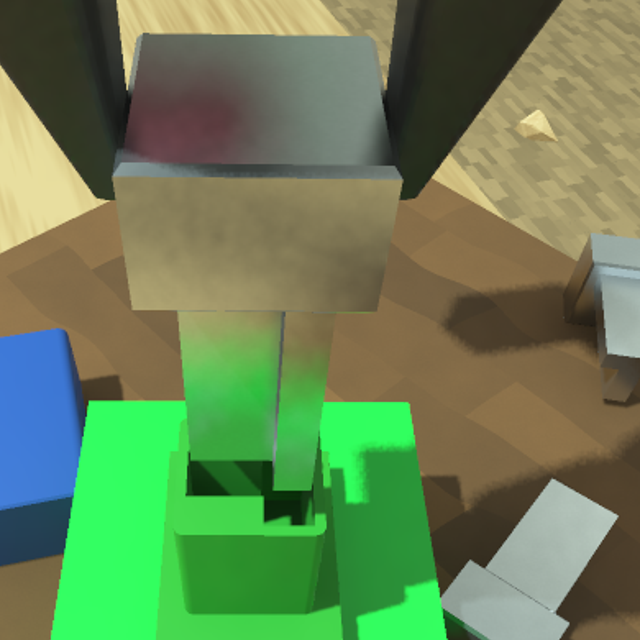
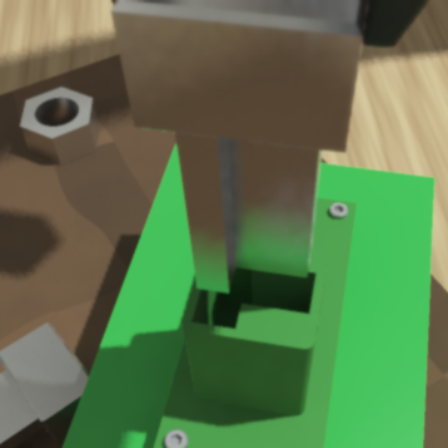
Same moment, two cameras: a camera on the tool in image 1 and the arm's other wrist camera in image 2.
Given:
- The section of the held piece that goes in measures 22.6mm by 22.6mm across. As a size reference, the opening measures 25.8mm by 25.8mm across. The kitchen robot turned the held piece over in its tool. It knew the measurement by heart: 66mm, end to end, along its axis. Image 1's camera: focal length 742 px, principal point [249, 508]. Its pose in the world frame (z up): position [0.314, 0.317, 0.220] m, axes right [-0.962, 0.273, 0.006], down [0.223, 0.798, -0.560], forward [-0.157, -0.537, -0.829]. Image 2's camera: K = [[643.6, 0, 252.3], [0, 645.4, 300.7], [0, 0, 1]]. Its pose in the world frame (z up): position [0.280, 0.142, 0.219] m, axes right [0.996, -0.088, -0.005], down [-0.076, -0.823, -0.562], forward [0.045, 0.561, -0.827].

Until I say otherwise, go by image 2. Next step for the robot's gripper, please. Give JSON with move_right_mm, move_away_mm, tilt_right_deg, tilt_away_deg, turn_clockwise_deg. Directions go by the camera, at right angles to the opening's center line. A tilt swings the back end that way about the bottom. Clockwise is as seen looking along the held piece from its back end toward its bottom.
{"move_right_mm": -0.1, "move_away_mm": -0.6, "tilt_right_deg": 0, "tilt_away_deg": 0, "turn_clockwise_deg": 0}
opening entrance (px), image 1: [249, 473]
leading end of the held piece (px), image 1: [249, 442]
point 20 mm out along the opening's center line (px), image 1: [250, 407]
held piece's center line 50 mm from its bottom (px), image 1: [254, 213]
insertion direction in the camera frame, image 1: [-0.01, 0.56, 0.83]
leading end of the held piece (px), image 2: [258, 254]
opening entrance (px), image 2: [258, 284]
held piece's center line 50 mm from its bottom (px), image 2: [257, 54]
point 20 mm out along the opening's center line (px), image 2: [258, 228]
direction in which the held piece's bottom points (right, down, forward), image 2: [0.01, 0.56, 0.83]
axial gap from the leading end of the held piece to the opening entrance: 10.6 mm
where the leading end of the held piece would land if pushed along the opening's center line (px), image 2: [258, 282]
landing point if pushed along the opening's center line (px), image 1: [249, 475]
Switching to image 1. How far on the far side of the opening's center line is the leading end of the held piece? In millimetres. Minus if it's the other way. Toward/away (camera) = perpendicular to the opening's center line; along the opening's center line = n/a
-0.6
